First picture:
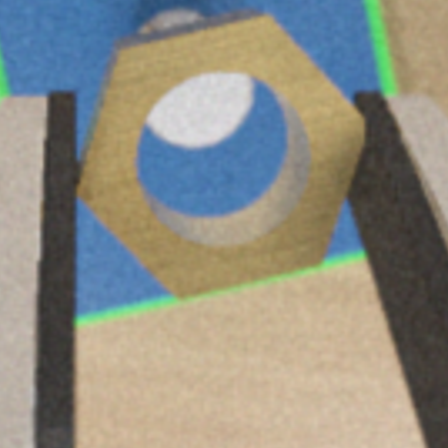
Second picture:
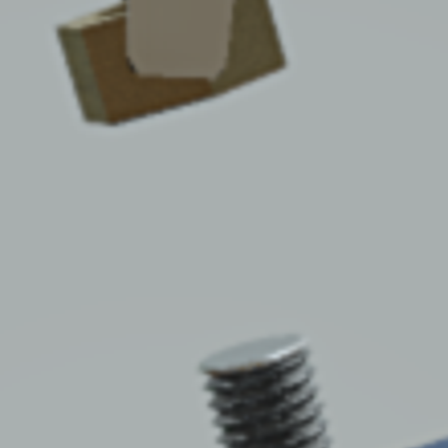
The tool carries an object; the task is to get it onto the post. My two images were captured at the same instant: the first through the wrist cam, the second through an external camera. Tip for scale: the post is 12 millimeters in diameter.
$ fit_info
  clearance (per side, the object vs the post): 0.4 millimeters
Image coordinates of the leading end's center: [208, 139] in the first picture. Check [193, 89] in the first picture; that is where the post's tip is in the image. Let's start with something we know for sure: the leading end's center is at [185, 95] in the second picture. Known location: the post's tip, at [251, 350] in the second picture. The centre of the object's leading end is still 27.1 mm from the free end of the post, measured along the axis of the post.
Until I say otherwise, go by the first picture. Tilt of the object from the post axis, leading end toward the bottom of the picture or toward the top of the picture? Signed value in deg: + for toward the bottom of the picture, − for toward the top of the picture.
3
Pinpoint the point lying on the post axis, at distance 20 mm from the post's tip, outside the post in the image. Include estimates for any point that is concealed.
[212, 125]
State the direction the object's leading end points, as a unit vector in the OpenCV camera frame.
[-0.02, -0.09, 1.00]
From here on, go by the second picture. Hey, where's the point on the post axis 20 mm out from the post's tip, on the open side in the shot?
[204, 162]
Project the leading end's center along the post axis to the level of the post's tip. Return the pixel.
[250, 352]
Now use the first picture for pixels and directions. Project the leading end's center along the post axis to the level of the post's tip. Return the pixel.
[184, 87]
